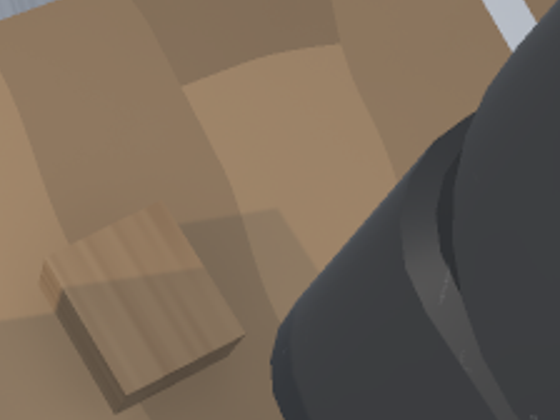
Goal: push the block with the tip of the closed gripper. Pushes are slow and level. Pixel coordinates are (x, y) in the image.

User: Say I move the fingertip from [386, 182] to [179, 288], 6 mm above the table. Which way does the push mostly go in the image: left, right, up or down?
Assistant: left

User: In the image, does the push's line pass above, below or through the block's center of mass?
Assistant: Through it

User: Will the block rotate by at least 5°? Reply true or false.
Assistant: false
